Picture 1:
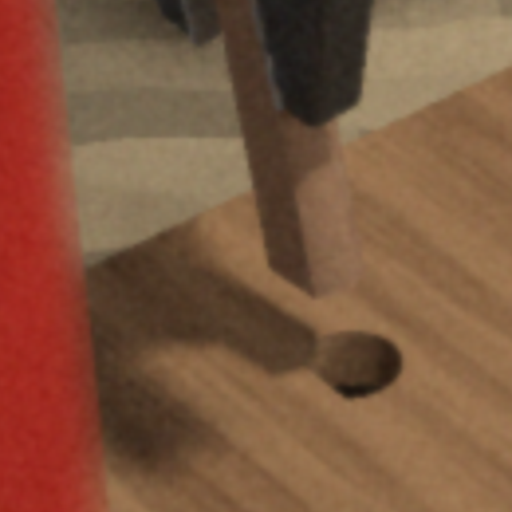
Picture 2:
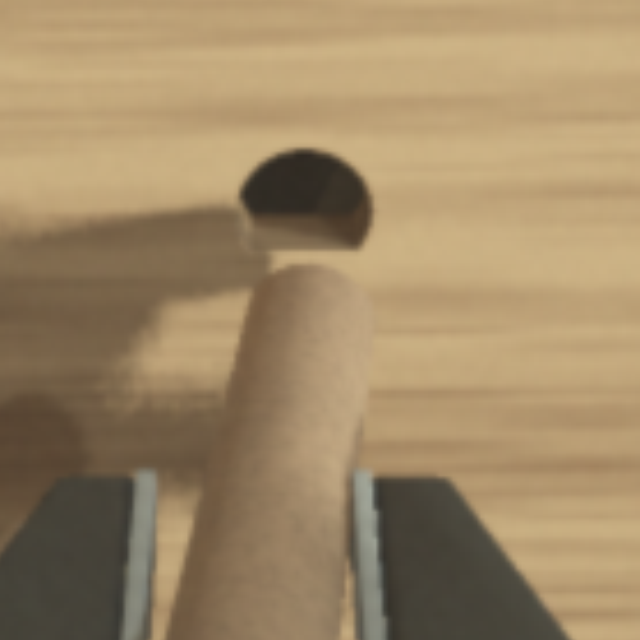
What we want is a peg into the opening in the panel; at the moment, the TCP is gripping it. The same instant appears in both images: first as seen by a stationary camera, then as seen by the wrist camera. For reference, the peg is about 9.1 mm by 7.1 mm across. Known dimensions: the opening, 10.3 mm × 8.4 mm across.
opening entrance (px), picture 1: (347, 363)
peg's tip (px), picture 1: (315, 272)
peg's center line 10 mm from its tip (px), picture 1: (297, 179)
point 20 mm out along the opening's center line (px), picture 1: (331, 191)
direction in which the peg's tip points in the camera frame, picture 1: [0.06, 0.75, 0.66]
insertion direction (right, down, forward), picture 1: [-0.04, 0.70, 0.71]
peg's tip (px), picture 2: (310, 321)
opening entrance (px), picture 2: (303, 213)
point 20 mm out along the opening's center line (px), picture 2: (311, 342)
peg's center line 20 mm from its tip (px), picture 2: (280, 485)
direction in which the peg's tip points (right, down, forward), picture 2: [0.12, -0.35, 0.93]
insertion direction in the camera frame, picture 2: [0.00, -0.33, 0.94]
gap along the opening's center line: 12.1 mm
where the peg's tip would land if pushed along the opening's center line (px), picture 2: (305, 245)
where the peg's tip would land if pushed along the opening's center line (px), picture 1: (325, 376)
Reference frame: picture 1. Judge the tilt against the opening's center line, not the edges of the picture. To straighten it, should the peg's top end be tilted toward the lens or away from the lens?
Toward the lens, 5 degrees.
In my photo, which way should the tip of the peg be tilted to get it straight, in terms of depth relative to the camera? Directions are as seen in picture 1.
Away from the camera
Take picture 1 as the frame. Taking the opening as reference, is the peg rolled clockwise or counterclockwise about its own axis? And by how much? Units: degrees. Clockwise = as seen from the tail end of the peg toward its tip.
clockwise, 1°
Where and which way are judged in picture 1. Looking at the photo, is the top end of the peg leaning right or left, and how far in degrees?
Left, 5°
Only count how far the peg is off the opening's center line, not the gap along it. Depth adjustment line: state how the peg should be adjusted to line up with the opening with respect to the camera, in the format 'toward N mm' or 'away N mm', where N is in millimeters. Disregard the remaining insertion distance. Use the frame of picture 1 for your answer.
away 1.6 mm
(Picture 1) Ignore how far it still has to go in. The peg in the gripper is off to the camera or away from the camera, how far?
To the camera, 1.6 mm.
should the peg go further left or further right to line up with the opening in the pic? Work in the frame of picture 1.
further right
